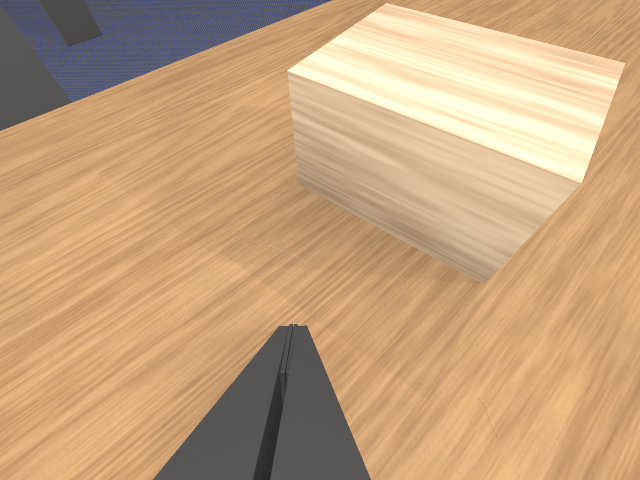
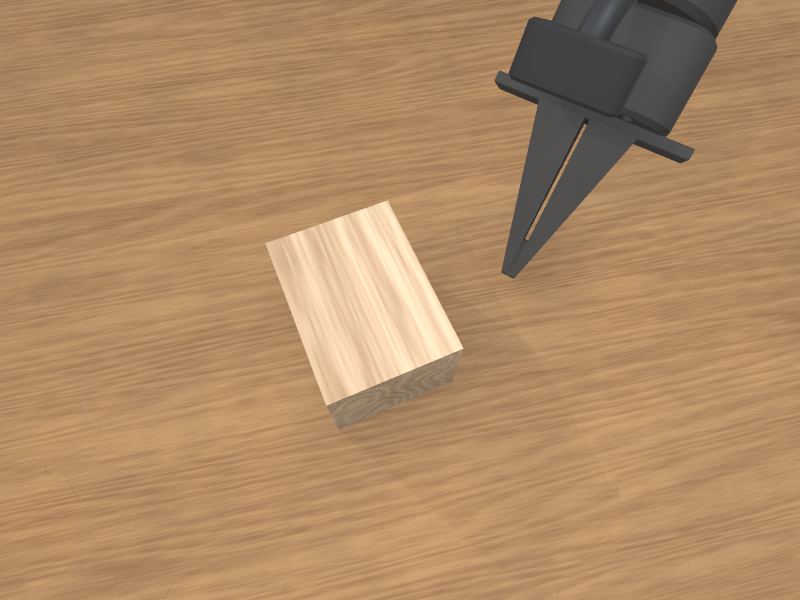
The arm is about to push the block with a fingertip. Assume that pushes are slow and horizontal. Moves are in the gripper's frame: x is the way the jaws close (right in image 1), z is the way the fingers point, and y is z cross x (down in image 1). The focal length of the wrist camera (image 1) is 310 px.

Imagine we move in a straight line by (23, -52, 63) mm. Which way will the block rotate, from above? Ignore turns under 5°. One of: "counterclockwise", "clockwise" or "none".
clockwise

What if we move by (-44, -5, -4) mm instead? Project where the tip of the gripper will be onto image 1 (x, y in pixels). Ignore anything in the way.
(148, 330)
